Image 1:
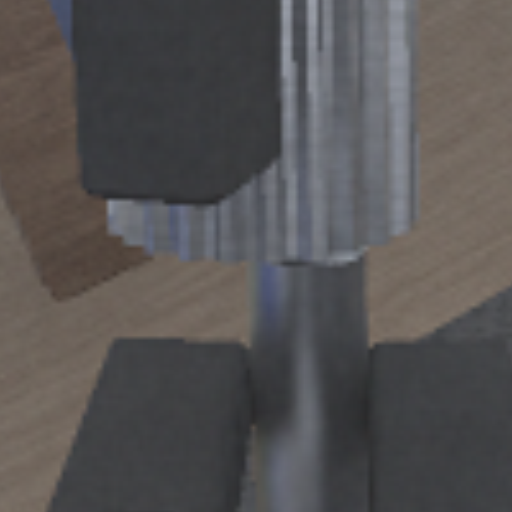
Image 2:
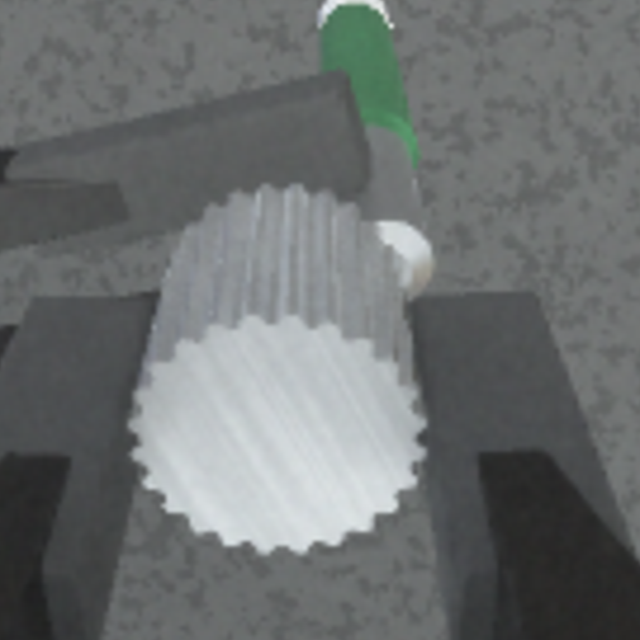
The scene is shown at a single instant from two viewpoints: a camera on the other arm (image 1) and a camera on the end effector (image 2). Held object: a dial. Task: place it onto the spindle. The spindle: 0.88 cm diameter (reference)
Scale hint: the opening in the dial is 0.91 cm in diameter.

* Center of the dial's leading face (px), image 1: [263, 216]
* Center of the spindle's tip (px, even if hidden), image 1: [304, 222]
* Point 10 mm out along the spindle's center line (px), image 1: [301, 86]
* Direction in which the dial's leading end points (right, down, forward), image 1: [0.01, 1.00, 0.08]
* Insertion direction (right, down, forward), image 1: [0.01, 1.00, 0.08]
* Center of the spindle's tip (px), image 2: [385, 274]
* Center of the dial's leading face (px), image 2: [284, 290]
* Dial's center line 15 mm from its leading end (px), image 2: [280, 378]
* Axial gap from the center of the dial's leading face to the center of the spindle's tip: 2.9 mm
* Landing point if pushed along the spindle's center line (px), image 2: [285, 276]
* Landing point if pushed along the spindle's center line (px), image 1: [264, 258]
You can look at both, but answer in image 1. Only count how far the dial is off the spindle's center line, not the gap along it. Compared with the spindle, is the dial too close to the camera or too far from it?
Too close
